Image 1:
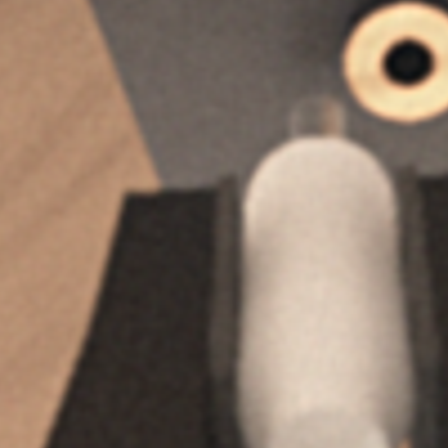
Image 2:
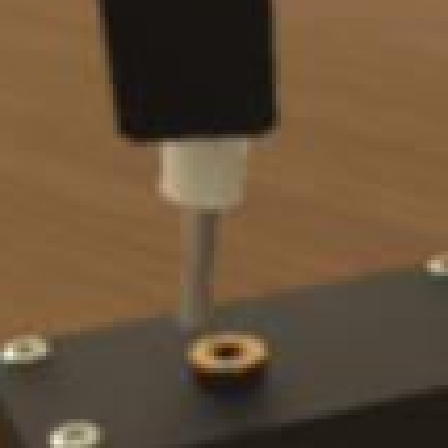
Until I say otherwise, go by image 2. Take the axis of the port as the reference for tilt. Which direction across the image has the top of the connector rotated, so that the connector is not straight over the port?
Right

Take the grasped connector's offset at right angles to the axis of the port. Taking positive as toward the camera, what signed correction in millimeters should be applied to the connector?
+7 mm

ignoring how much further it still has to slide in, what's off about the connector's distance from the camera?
it's too far

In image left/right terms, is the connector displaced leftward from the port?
Yes

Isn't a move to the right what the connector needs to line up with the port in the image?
Yes
